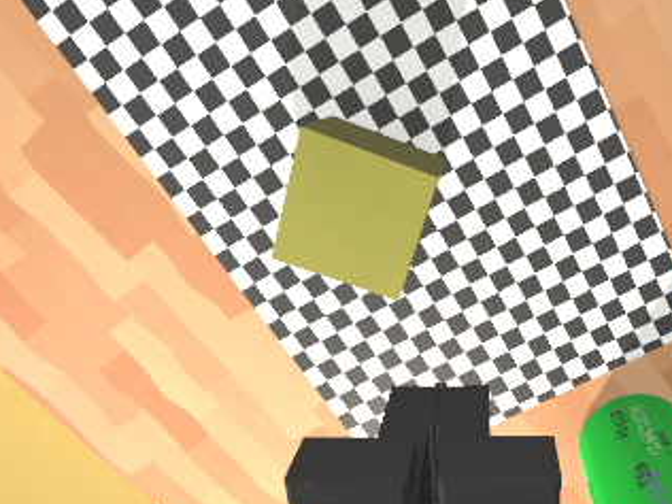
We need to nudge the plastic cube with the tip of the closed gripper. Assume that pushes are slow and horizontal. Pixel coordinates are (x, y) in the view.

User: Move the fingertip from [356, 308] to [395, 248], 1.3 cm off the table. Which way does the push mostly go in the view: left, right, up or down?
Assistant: up

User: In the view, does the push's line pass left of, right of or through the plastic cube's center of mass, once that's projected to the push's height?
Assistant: Right of it

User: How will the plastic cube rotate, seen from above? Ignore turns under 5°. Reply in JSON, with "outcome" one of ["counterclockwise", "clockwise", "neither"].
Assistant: {"outcome": "counterclockwise"}
